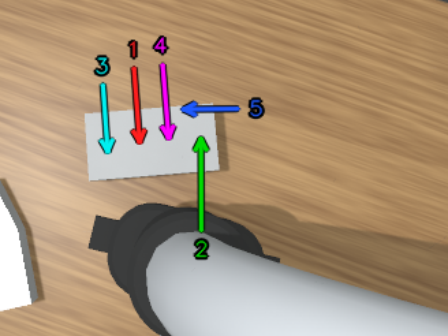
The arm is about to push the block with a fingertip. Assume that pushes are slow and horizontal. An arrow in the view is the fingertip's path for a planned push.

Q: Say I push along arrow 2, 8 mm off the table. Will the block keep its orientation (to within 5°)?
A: No
